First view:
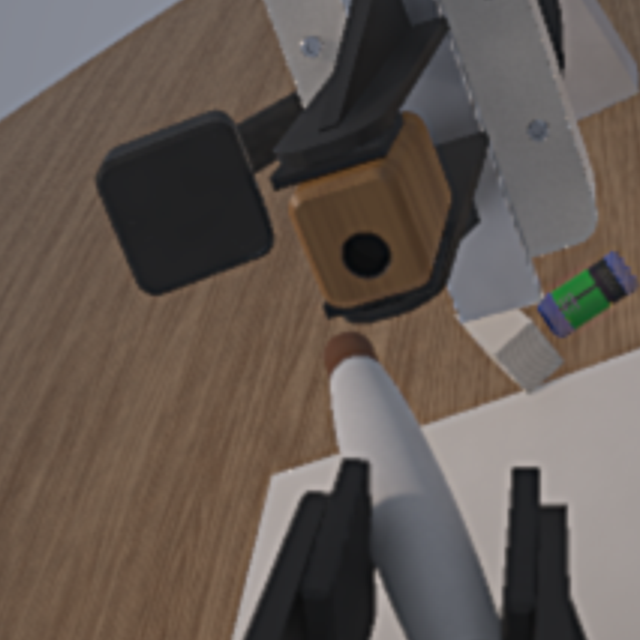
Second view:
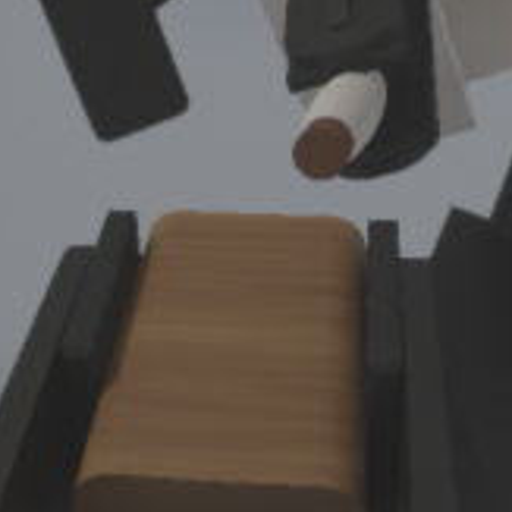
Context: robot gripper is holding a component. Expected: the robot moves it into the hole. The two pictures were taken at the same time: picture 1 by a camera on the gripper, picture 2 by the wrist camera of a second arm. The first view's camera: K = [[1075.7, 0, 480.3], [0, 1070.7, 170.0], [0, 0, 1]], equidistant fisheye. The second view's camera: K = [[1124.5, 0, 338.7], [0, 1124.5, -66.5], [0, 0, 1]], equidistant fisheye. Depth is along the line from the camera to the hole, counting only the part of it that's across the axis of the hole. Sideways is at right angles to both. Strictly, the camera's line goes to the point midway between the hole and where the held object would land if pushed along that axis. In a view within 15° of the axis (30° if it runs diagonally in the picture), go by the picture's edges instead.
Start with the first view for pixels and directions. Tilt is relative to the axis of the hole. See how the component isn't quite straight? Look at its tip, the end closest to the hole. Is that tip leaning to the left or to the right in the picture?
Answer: Left

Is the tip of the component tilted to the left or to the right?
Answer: The tip is tilted to the left.

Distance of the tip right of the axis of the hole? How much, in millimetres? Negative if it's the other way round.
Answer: 2.6

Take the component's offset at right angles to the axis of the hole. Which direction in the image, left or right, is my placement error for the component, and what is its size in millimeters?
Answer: Right, 2.6 mm

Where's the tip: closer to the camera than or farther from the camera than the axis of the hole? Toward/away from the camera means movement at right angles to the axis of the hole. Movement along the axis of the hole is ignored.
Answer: Farther

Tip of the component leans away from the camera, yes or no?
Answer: Yes

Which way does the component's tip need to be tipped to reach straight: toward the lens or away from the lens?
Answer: Toward the lens, by 8°.
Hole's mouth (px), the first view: (366, 255)
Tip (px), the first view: (348, 353)
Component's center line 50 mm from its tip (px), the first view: (453, 628)
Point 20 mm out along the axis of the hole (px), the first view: (339, 317)
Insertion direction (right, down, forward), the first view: [0.07, -0.31, 0.95]
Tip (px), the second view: (319, 155)
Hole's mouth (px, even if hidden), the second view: (282, 287)
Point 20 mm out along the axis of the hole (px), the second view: (294, 172)
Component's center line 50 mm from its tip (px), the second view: (361, 89)
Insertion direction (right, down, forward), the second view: [-0.02, 0.33, -0.94]
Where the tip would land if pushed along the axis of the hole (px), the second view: (308, 301)
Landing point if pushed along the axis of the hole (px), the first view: (381, 267)
